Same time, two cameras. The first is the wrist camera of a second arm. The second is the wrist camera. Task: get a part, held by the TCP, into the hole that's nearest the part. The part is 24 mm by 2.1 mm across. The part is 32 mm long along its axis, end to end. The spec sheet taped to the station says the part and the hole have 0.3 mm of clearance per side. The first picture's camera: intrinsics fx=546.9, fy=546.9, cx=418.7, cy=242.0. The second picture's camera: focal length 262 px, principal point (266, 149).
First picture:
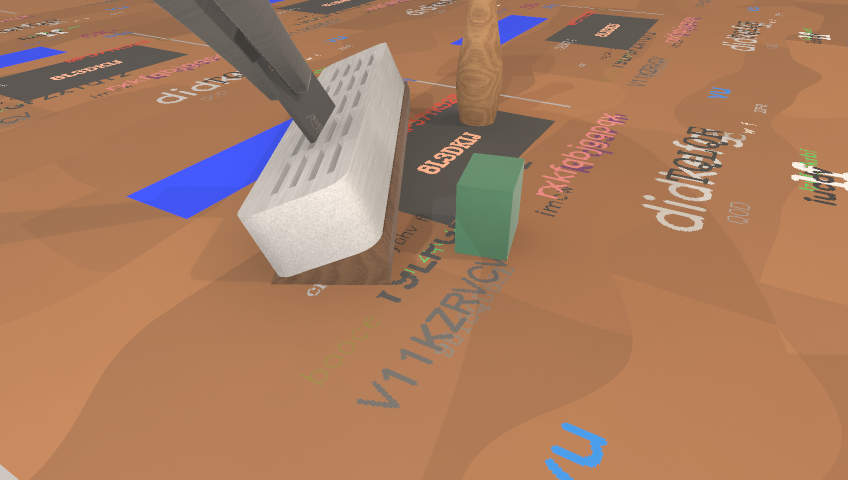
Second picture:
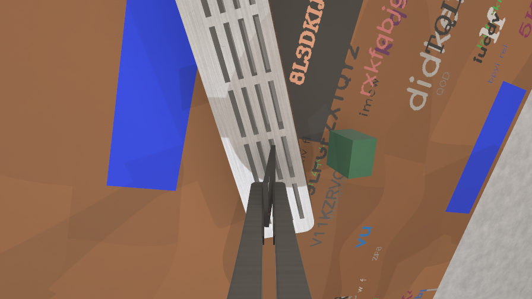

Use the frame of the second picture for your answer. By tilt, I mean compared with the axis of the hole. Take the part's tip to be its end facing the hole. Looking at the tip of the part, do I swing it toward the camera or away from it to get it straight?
Away
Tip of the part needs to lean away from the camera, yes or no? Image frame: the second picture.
Yes
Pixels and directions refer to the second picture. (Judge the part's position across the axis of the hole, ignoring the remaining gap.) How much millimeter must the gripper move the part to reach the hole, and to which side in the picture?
1.2 mm to the right
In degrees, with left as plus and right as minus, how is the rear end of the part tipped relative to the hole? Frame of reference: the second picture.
+5°
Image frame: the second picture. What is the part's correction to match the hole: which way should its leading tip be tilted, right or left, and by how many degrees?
Left, 5 degrees
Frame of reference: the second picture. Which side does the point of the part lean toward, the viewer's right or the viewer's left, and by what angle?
The viewer's right, 5°
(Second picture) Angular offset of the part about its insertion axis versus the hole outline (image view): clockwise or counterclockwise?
clockwise
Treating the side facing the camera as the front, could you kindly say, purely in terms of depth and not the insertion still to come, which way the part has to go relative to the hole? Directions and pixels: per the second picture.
Toward the front
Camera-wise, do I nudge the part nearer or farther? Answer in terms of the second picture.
nearer
